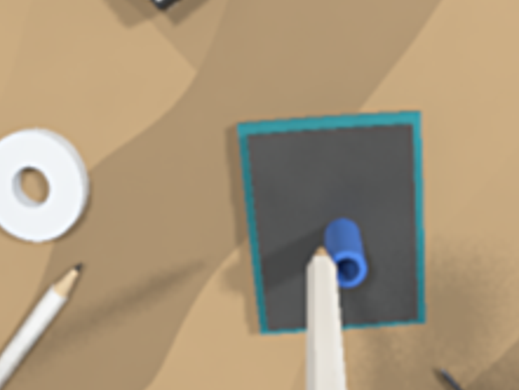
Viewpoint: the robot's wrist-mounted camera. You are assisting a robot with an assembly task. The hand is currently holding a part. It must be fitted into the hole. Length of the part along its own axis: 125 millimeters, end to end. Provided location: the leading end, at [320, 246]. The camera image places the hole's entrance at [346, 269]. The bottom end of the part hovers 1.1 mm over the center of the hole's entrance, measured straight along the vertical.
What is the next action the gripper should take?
Move the part 7.0 mm to the right and 8.4 mm away from the viewer. Then push it straight in.
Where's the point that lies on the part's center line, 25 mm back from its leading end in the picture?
[322, 280]
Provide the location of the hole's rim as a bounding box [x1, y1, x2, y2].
[333, 257, 360, 282]
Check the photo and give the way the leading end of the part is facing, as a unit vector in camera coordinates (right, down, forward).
[-0.04, -0.34, 0.94]
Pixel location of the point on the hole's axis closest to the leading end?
[346, 271]
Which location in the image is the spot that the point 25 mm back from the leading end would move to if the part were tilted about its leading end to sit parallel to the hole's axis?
[322, 280]
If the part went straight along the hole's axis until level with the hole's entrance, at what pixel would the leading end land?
[320, 245]
